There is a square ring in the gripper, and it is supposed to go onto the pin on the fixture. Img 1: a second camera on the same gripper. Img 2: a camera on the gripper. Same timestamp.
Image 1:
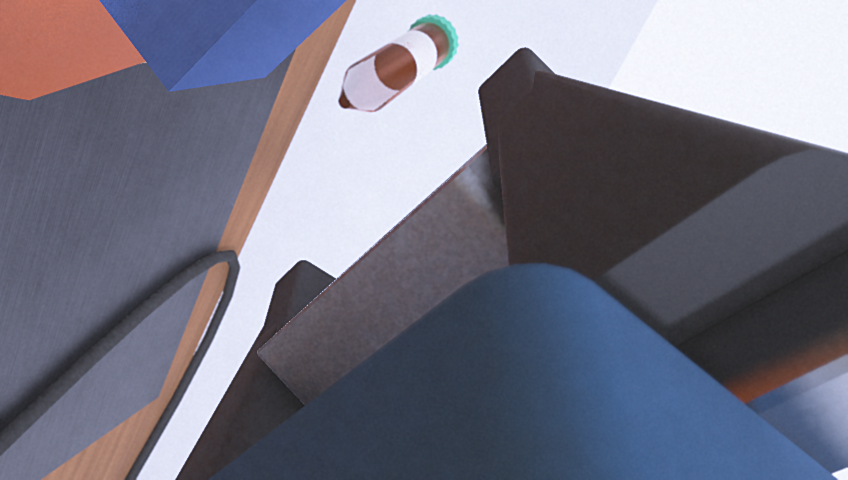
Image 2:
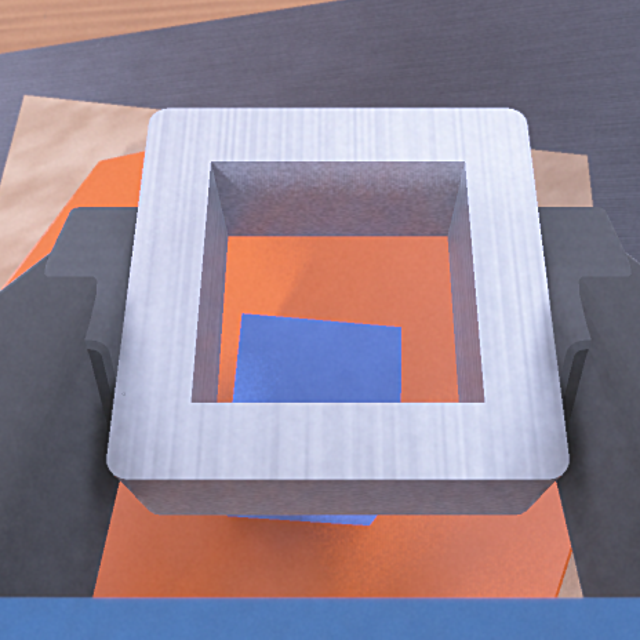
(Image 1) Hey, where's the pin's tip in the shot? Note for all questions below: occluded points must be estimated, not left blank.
(275, 31)

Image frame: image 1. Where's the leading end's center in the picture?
(401, 220)

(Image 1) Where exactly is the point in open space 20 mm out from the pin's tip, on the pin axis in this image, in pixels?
(364, 153)

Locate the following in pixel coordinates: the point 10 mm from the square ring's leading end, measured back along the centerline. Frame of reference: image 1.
(451, 276)

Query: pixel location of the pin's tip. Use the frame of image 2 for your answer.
(318, 396)

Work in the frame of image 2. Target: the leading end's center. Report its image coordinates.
(337, 336)

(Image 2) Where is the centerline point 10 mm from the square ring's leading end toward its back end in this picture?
(337, 291)

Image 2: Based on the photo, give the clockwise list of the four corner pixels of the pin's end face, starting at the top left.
(241, 313), (401, 327), (400, 485), (225, 472)

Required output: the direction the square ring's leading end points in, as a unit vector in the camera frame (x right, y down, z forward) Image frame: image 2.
[0.00, 0.44, 0.90]

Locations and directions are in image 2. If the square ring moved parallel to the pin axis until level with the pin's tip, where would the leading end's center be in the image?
(312, 426)

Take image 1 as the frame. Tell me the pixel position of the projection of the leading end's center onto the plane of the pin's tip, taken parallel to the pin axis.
(261, 29)

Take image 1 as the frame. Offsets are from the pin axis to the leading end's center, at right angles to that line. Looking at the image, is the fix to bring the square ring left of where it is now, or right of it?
The fix is to bring it right.

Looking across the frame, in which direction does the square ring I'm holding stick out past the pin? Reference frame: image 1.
To the left.

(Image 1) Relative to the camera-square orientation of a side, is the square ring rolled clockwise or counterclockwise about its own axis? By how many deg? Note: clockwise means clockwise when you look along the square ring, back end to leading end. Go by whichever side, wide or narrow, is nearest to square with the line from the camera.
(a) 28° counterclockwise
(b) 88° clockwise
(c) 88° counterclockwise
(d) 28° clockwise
a

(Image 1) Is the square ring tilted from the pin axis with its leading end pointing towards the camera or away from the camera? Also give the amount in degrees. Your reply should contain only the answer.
3° away

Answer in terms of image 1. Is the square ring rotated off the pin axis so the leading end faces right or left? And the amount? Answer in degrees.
6° left

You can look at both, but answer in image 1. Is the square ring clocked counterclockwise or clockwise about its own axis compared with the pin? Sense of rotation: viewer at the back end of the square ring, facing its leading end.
Counterclockwise

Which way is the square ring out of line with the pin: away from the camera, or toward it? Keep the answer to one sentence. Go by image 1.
It is out of line toward the camera.

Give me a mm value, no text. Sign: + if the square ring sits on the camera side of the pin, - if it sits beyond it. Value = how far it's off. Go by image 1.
4
